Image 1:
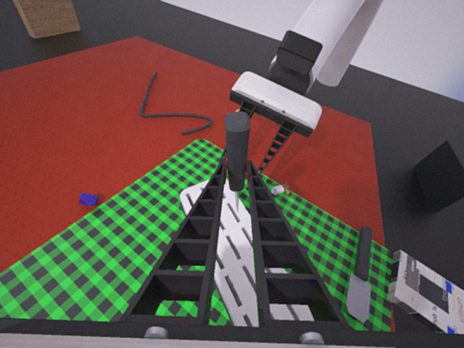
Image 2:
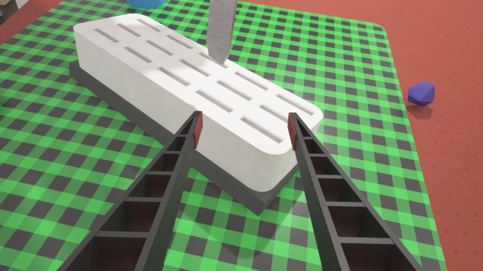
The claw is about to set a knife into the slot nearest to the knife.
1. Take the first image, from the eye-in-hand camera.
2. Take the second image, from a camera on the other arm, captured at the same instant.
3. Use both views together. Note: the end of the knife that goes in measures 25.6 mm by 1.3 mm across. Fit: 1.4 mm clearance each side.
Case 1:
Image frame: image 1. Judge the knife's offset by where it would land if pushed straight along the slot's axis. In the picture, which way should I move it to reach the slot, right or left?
left

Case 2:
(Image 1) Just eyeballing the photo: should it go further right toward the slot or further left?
It should go further left.

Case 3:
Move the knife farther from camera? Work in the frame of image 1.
Yes

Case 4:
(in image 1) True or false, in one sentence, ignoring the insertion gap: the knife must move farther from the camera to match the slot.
True, it must move farther from the camera.

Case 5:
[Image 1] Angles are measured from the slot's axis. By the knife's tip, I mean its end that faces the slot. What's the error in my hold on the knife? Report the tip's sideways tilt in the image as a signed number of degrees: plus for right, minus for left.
2°

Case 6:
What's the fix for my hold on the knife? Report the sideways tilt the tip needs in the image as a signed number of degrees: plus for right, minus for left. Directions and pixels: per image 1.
-2°

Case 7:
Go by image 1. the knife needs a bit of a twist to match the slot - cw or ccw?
ccw

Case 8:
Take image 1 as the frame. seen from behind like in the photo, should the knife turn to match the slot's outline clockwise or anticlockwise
anticlockwise

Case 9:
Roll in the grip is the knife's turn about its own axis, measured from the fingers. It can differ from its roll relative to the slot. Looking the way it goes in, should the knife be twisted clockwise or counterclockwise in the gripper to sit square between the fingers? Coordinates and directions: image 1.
It should be twisted clockwise in the gripper.

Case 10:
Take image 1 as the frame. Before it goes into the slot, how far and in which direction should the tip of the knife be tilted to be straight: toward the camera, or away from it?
9° toward the camera

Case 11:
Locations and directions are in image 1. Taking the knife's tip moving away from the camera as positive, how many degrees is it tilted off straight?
9°
